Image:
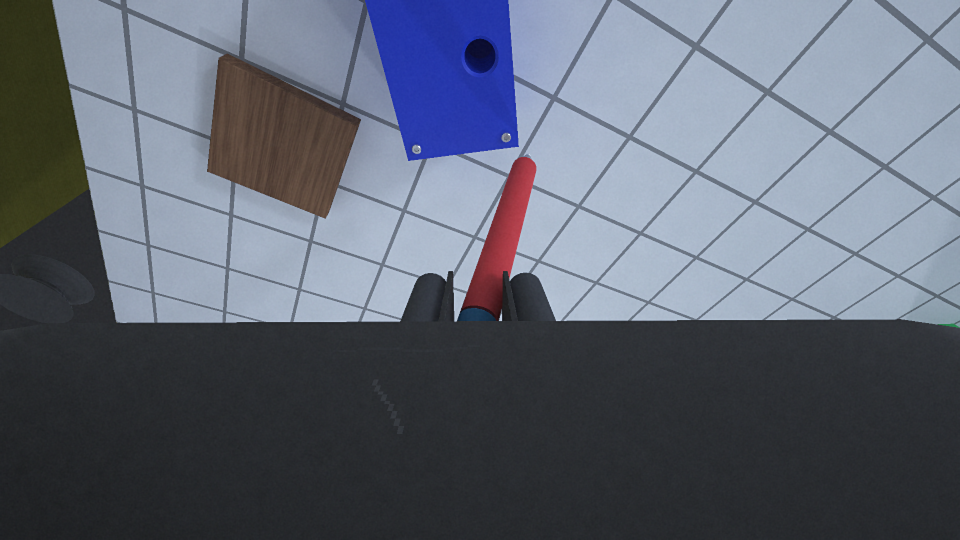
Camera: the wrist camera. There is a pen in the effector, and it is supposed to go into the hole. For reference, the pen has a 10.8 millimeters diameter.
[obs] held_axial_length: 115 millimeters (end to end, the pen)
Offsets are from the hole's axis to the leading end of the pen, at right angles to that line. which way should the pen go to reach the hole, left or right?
left
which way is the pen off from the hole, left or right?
right
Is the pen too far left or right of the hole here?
right
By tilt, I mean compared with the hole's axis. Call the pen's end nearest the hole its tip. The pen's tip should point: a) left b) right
a
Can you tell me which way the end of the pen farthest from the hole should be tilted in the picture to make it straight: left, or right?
Right
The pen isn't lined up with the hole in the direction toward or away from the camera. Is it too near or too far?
Too far
